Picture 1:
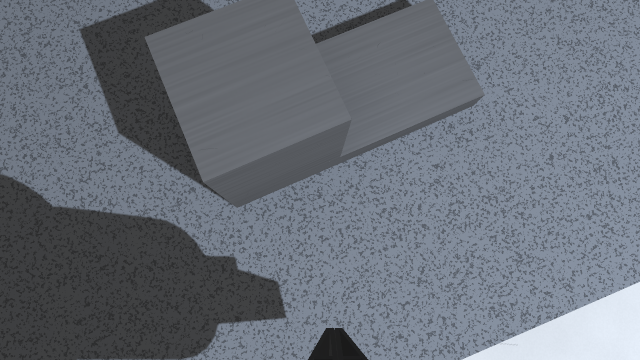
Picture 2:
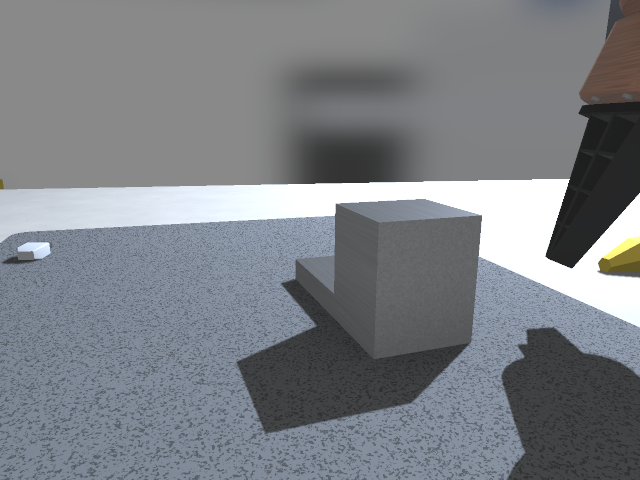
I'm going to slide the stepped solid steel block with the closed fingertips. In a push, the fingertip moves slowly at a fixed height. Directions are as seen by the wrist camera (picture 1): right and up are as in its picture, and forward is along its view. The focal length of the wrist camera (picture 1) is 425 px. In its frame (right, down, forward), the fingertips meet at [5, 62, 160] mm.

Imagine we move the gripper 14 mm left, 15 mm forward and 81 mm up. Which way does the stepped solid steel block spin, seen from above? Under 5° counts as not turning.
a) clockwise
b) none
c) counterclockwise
b
